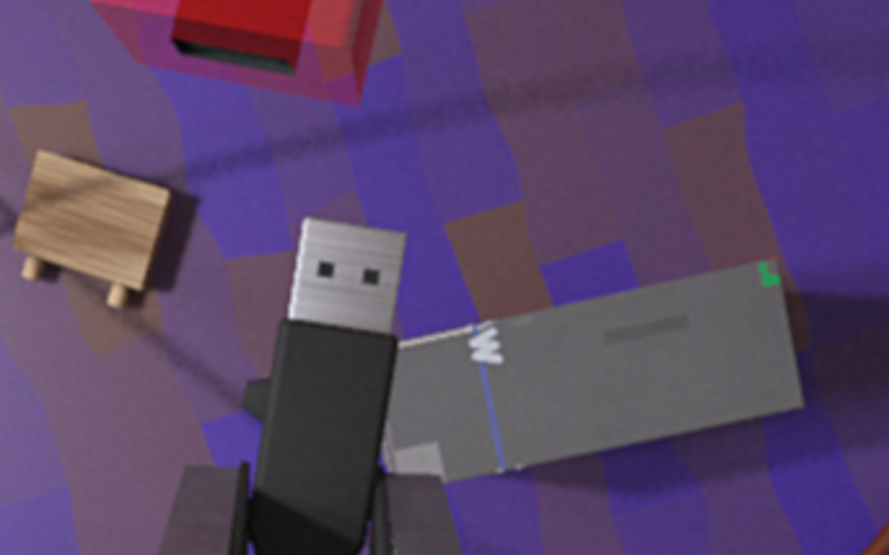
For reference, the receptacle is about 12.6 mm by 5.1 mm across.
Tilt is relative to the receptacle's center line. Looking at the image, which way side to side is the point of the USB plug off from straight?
Left

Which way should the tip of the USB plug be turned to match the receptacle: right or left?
Right

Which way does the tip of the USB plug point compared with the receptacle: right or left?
Left

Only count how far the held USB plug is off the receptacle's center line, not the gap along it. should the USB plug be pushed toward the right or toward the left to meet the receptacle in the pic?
toward the left

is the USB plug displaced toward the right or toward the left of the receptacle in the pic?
toward the right

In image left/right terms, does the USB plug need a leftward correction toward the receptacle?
Yes

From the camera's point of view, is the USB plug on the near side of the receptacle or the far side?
The far side.

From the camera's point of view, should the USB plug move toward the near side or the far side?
Toward the near side.

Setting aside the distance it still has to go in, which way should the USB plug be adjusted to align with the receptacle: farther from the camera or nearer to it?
Nearer
